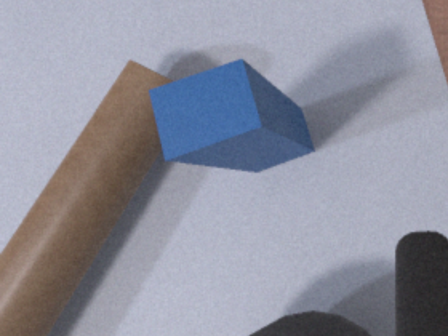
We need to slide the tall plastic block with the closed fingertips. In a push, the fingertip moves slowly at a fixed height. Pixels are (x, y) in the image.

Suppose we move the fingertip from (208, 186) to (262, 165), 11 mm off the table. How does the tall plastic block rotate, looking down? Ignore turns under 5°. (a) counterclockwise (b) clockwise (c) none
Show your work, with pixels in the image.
In the image, it goes mostly right.
The center of mass is at (251, 127). Projected to the push's height, it's at (274, 137).
The push's line passes below the center of mass.
Pushing right, below the center of mass, turns it counterclockwise.
Answer: a
